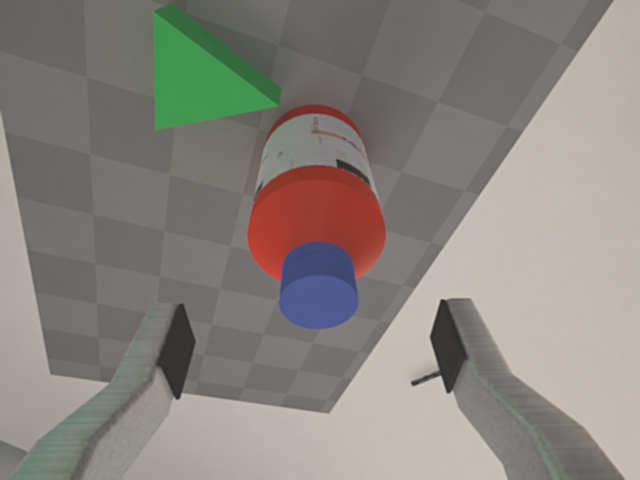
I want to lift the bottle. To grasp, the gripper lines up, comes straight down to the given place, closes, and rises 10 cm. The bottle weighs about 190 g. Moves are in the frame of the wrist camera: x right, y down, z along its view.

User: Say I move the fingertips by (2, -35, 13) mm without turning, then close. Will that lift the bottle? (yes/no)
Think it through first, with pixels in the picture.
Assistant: Open fingertips: (207, 219) and (428, 216)
Their height above the table: 97 mm
Way in: clear.
The fingers overlap it by 22 mm from their tips.
They meet a corner or a slope.
That's too steep for friction to hold.
Answer: no
